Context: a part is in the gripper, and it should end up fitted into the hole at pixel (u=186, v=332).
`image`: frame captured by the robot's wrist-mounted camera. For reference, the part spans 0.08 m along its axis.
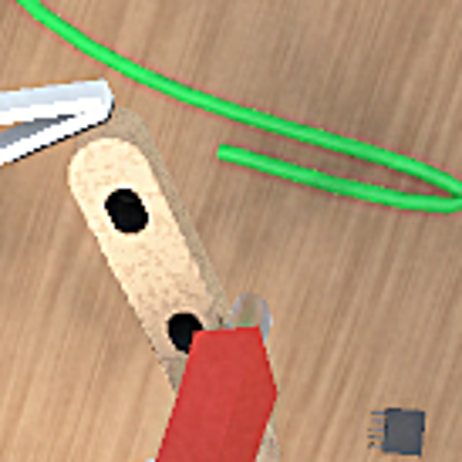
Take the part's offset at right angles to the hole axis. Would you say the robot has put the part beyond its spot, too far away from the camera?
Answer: No

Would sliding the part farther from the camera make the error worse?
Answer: No

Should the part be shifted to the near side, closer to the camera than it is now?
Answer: No

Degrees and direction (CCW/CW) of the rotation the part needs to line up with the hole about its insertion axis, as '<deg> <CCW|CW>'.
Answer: 7.8 CCW

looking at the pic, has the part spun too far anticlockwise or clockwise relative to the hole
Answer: clockwise

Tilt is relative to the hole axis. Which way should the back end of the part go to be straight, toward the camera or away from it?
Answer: Toward the camera, by 6.2°.

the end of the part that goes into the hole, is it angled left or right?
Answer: right

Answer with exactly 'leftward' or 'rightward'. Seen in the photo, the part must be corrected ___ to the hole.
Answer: leftward

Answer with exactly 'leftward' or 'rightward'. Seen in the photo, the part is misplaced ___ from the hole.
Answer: rightward
